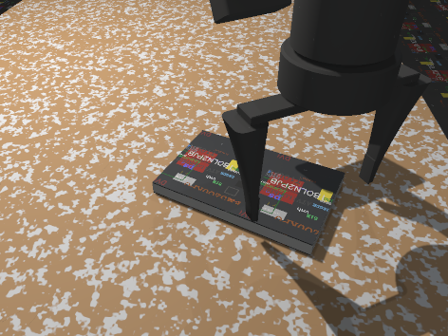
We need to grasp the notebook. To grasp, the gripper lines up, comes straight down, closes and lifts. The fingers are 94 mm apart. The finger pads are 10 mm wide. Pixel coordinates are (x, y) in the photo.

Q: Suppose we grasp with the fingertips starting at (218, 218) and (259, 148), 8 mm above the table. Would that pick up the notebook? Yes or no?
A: Yes
